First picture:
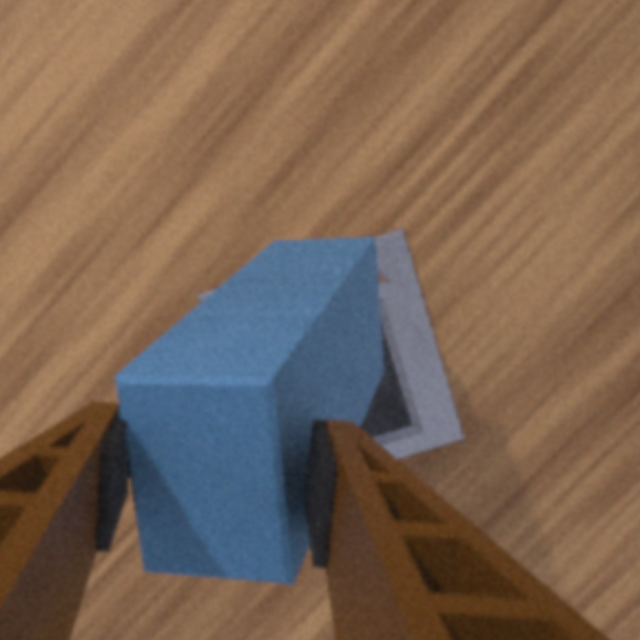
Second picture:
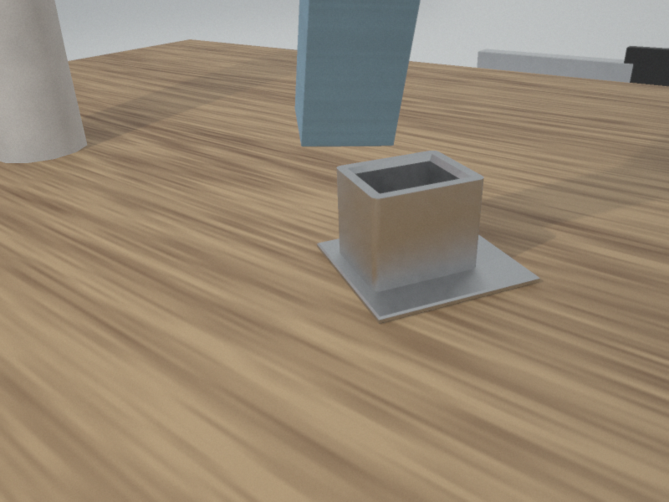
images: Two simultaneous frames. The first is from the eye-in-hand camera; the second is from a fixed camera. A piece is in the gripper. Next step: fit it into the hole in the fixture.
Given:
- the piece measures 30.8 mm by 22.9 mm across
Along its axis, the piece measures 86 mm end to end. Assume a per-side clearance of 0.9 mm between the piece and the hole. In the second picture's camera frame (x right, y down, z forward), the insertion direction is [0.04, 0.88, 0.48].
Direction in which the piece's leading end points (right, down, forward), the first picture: [0.29, -0.28, 0.91]
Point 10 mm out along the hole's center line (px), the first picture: (354, 395)
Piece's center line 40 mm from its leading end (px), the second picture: (355, 12)
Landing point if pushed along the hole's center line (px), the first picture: (322, 289)
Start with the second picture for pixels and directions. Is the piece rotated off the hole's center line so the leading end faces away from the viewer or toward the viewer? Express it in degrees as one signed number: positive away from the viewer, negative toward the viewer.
16
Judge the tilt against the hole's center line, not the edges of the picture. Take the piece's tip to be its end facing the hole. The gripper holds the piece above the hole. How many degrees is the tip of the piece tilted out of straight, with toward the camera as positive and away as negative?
-16°
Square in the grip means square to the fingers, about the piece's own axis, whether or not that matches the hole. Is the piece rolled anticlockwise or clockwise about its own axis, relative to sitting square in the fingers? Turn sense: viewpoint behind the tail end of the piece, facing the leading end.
Anticlockwise
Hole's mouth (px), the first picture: (349, 383)
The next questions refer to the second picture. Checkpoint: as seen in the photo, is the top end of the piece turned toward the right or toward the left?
right
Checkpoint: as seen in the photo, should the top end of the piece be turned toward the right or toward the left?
left
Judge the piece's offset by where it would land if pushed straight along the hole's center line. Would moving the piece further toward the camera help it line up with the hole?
No
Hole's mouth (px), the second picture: (407, 172)
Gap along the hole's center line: 19.8 mm
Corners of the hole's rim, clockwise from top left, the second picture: (354, 168), (429, 156), (463, 175), (382, 190)
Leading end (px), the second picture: (342, 128)
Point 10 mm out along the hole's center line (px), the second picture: (408, 146)
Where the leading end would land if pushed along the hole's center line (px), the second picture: (344, 182)
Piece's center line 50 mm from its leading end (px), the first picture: (271, 386)
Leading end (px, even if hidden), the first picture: (329, 304)
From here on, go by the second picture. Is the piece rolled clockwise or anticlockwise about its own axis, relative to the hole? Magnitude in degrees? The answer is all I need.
Clockwise, 13°
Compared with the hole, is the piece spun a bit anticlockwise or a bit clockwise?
clockwise
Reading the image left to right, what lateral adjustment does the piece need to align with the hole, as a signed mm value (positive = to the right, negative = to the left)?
+23.2 mm
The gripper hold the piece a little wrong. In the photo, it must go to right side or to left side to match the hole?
Right side
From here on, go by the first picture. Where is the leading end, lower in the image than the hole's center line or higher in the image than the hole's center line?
Higher
